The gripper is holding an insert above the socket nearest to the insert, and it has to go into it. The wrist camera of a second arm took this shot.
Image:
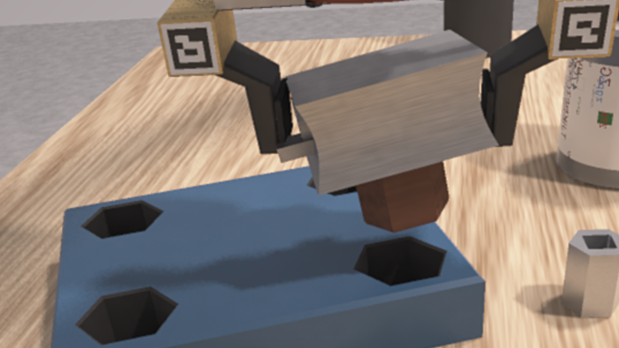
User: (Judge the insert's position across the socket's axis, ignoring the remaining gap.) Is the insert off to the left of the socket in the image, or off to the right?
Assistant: It's off to the right.

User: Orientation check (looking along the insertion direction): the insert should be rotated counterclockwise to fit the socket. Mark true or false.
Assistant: True

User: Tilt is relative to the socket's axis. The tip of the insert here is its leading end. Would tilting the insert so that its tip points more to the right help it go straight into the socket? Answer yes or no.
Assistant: no

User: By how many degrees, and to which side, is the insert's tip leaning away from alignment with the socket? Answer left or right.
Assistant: 9.5 degrees, right

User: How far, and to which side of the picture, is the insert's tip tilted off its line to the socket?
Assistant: 9.5° to the right

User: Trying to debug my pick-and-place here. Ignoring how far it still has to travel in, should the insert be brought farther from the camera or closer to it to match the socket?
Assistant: Closer

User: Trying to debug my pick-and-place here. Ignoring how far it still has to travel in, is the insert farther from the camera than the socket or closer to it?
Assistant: Farther

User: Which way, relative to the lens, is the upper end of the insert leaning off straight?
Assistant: Away from the lens
